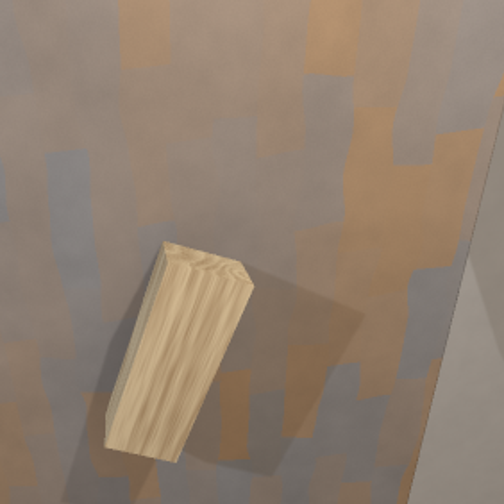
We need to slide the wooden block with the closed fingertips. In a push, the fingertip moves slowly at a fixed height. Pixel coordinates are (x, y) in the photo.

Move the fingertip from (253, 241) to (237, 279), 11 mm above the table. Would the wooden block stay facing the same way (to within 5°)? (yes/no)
yes
